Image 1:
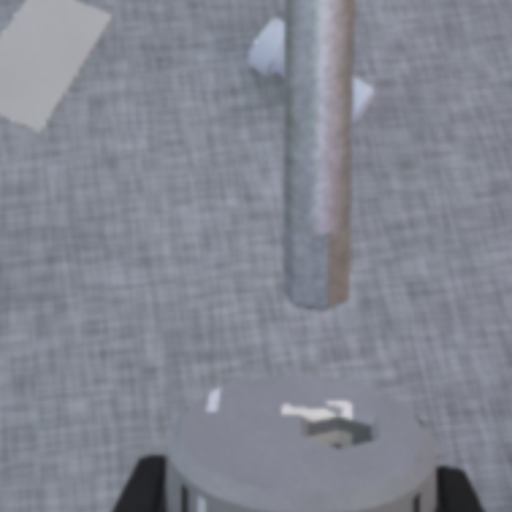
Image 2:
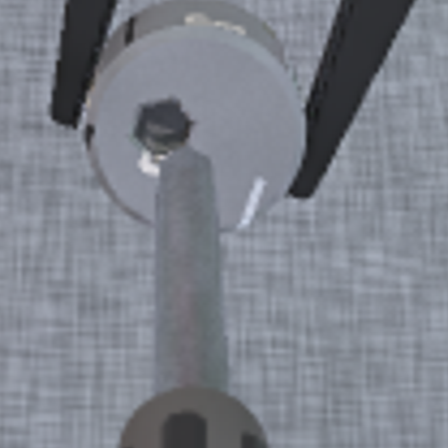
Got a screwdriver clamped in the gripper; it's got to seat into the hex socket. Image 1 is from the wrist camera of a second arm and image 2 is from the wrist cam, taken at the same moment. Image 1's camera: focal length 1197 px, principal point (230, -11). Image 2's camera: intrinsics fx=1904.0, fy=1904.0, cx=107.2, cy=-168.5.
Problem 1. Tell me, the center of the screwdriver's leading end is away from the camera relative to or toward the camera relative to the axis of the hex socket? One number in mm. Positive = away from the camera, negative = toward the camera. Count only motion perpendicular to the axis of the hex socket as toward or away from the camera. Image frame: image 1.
-0.8
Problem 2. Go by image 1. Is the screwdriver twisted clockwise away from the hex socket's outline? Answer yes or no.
No
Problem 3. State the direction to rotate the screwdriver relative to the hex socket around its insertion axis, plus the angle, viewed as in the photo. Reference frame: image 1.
clockwise, 18°
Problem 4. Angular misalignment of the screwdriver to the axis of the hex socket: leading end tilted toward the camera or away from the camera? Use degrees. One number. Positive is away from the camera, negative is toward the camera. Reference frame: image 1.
0
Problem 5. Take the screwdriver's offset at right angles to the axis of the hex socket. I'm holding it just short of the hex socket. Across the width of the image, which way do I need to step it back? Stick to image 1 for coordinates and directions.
To the right.
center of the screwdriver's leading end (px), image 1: (315, 299)
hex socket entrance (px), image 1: (339, 426)
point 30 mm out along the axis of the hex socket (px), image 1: (343, 200)
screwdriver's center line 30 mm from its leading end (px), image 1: (319, 65)
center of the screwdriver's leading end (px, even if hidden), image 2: (186, 171)
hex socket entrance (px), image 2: (163, 130)
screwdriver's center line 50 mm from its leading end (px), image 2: (189, 318)
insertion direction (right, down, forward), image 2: [0.03, -0.17, 0.98]
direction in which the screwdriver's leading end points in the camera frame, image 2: [0.03, -0.17, 0.98]
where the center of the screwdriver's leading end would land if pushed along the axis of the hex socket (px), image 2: (184, 132)
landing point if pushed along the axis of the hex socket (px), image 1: (314, 428)
